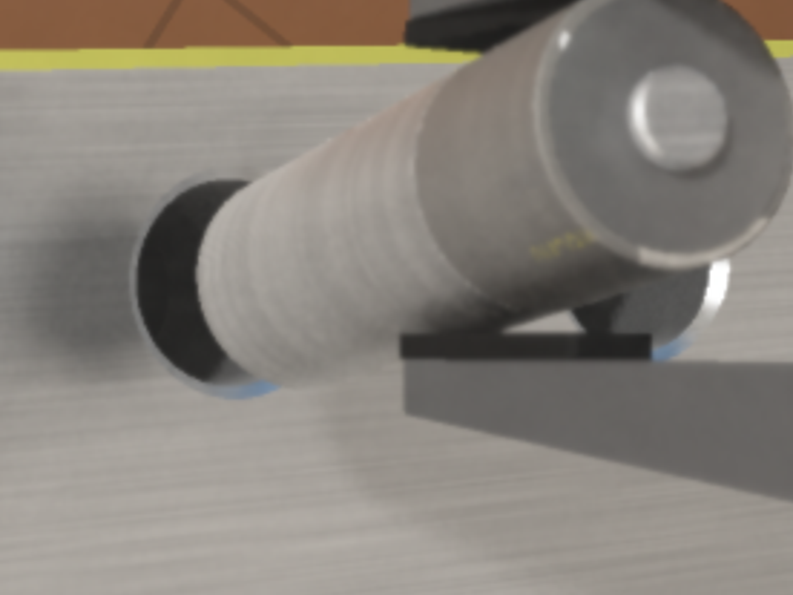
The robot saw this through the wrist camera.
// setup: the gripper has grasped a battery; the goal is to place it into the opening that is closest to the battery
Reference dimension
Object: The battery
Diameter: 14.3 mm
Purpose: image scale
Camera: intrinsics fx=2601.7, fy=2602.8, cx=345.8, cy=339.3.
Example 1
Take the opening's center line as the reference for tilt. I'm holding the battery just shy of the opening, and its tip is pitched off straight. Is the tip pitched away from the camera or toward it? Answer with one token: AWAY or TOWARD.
AWAY
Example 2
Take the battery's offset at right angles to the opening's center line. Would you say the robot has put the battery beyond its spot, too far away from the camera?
No
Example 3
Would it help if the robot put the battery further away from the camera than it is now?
Yes
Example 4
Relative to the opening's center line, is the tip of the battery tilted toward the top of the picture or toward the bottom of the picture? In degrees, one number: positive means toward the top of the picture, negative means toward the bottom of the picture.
-8
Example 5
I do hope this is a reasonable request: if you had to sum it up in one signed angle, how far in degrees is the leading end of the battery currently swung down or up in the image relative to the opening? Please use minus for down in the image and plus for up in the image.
-8°
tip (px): (298, 282)
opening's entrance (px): (236, 282)
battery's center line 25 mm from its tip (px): (455, 214)
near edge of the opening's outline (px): (141, 287)
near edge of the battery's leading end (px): (195, 289)
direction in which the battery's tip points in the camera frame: [-0.37, 0.13, 0.92]
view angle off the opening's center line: 27 degrees
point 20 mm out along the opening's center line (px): (374, 275)
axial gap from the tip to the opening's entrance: 15.5 mm
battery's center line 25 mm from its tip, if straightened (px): (503, 272)
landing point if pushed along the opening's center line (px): (196, 287)
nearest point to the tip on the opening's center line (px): (340, 277)
